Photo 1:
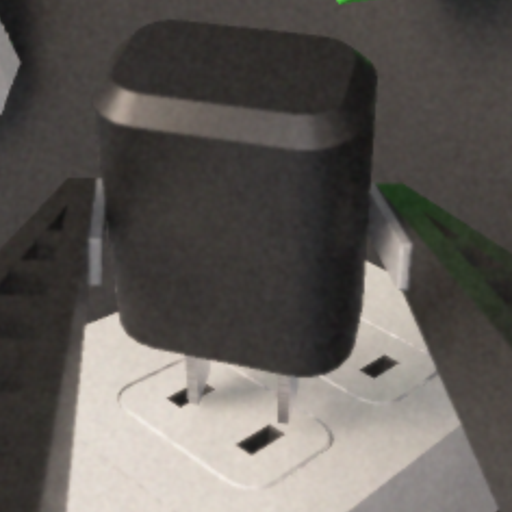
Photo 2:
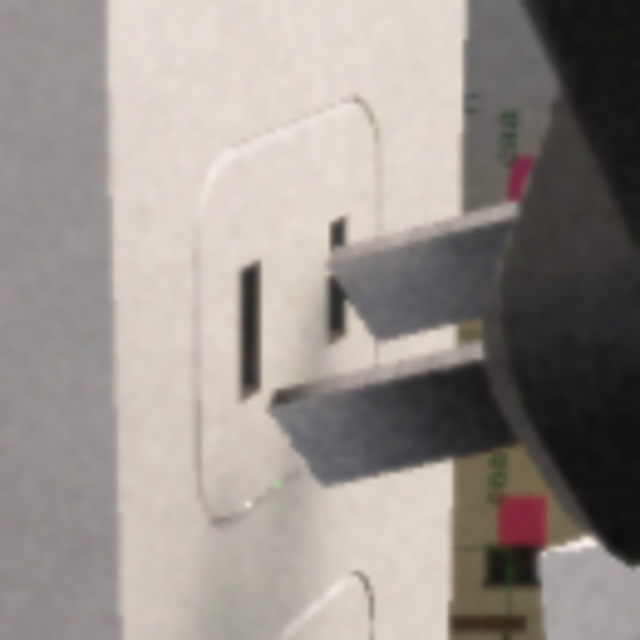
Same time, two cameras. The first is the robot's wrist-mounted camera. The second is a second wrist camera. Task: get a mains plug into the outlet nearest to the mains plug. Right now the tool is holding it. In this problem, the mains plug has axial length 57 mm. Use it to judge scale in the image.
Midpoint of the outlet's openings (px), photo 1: (224, 415)
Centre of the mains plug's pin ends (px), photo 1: (243, 397)
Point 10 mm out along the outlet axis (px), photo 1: (236, 352)
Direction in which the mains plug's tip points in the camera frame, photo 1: [0.06, 0.83, 0.56]
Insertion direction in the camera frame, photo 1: [-0.14, 0.95, 0.28]
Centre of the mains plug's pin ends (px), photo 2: (322, 366)
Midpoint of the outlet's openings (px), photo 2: (295, 305)
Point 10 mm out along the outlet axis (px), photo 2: (462, 326)
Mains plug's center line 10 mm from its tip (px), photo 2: (475, 330)
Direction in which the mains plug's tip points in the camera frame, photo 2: [-0.94, 0.18, 0.30]
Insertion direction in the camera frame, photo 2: [-0.98, -0.14, 0.13]
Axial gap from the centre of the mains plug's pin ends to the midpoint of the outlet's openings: 1.8 mm
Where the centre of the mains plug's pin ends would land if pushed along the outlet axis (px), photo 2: (293, 362)
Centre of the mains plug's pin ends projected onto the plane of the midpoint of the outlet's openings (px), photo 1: (241, 408)
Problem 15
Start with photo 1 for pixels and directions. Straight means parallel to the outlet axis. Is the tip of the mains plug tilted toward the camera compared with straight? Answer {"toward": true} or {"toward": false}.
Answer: {"toward": false}
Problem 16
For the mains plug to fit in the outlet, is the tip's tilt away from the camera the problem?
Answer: Yes
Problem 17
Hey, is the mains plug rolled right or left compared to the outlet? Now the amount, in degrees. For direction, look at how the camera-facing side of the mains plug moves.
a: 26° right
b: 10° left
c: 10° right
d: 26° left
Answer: a
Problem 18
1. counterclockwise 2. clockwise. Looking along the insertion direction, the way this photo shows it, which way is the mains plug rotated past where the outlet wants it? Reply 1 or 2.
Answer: 1
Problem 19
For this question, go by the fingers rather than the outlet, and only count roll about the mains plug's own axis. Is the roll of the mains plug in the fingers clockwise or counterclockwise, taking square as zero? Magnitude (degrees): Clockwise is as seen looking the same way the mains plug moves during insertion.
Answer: 18° clockwise
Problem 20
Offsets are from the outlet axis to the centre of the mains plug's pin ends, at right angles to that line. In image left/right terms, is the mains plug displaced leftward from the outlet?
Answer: No
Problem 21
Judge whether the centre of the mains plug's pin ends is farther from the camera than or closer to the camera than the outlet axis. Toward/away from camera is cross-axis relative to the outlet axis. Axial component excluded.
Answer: Farther
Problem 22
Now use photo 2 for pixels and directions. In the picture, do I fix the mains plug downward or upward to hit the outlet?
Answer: Fix it upward in the picture.
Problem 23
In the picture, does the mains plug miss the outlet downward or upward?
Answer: It misses downward in the picture.
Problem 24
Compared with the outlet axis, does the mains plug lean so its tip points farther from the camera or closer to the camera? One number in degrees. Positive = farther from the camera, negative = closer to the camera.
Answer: +10
